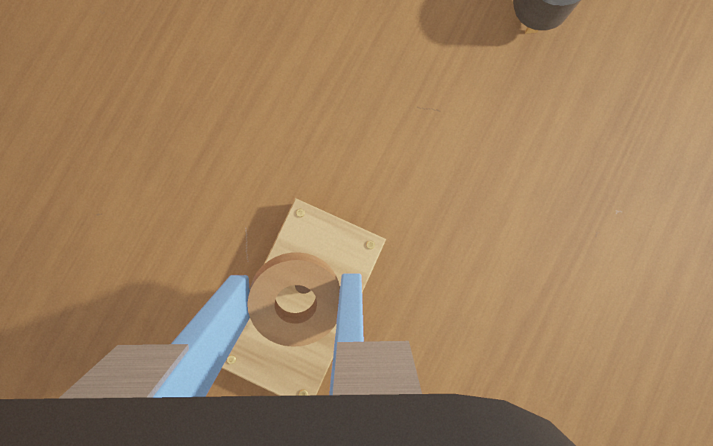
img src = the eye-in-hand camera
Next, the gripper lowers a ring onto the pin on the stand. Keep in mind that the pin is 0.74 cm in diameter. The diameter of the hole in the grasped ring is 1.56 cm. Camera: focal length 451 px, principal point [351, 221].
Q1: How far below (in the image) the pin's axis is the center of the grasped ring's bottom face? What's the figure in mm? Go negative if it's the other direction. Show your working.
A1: Leading end at [295, 294], pin at [303, 284]
Gap along the axis ≈ 8.4 mm
Pushed straight on, it lands at [298, 293]
Its miss has a component of 9.0 px toward the bottom of the picture
Scale that way ≈ 2.5 px/mm
Offset = 9.0 / 2.5 = 3.6 mm
Answer: 3.6

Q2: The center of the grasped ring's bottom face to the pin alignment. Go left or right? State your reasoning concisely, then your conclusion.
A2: Leading end at [295, 294], pin at [303, 284]
Gap along the axis ≈ 8.4 mm
Pushed straight on, it lands at [298, 293]
Its miss has a component of 5.1 px left
Scale that way ≈ 2.47 px/mm
Offset = 5.1 / 2.47 = 2.1 mm
Answer: right

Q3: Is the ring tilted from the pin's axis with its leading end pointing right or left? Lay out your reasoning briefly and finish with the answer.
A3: Leading end at [295, 294]
10 mm back along its center line: [295, 306]
If it were straight, that would be at [291, 295]
The difference has a component of 3.9 px right
At about 2.75 px/mm, that's 3.9 / 2.75 = 1.4 mm
Its tail end leans asin(1.4 / 10) = 8° that way, so its leading end points left
Answer: left

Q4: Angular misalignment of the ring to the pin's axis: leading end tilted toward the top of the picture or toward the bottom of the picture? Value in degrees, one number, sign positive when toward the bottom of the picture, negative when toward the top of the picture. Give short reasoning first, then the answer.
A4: Leading end at [295, 294]
10 mm back along its center line: [295, 306]
If it were straight, that would be at [291, 295]
The difference has a component of 10.4 px toward the bottom of the picture
At about 2.79 px/mm, that's 10.4 / 2.79 = 3.7 mm
Its tail end leans asin(3.7 / 10) = 22° that way, so its leading end points toward the top of the picture
Answer: -22

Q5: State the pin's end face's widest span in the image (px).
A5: 19 px

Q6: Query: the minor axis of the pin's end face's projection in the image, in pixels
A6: 18 px

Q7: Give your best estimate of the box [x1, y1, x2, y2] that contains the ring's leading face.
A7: [249, 252, 340, 334]

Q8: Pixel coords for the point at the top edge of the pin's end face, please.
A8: [303, 275]

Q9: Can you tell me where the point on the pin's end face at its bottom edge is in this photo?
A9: [303, 293]
